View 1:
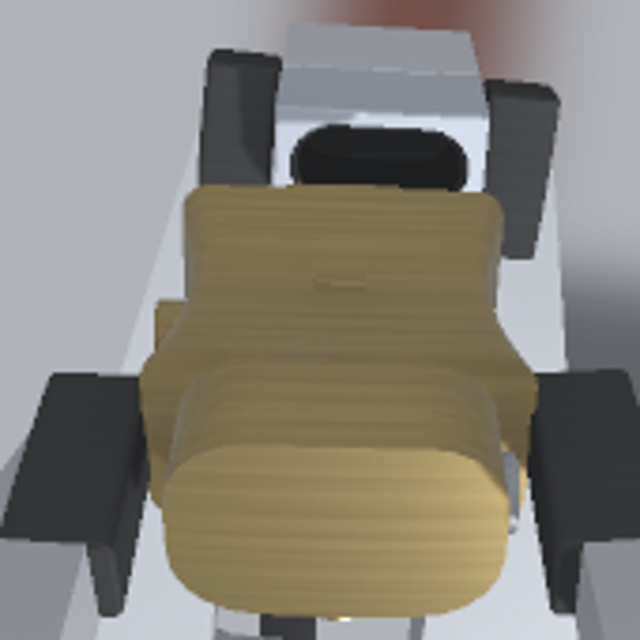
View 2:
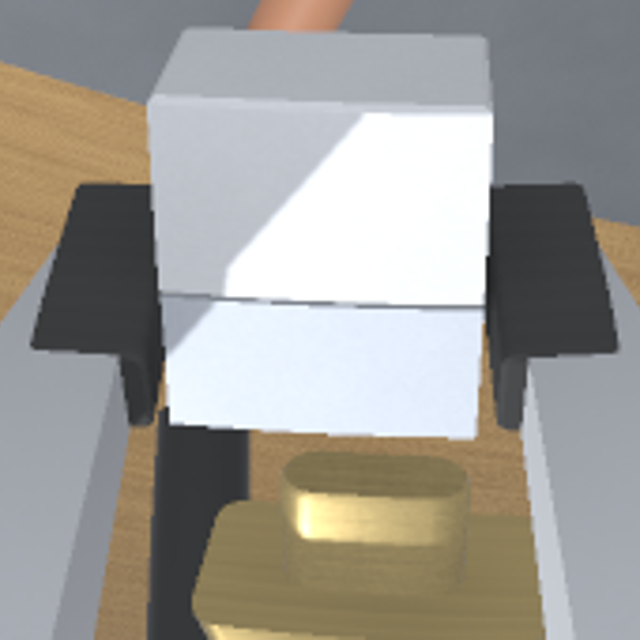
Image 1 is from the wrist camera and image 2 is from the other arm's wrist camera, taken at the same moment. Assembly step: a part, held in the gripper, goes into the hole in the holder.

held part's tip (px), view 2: (375, 475)
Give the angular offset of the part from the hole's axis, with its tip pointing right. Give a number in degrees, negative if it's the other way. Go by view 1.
0
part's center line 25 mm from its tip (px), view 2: (372, 628)
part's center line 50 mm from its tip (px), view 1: (337, 453)
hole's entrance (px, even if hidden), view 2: (328, 384)
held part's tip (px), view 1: (342, 209)
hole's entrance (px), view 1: (379, 168)
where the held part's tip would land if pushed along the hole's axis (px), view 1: (343, 170)
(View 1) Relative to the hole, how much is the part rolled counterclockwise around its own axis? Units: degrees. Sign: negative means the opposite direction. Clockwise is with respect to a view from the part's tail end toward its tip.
2
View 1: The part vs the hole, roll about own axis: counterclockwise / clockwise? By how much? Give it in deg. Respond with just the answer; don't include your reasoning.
counterclockwise, 2°
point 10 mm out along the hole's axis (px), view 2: (329, 454)
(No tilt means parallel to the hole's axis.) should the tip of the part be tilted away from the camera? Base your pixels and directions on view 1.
yes
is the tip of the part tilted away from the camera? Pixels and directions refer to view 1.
no
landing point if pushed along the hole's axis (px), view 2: (376, 389)
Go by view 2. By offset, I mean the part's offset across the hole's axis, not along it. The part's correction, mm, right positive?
-4.9 mm
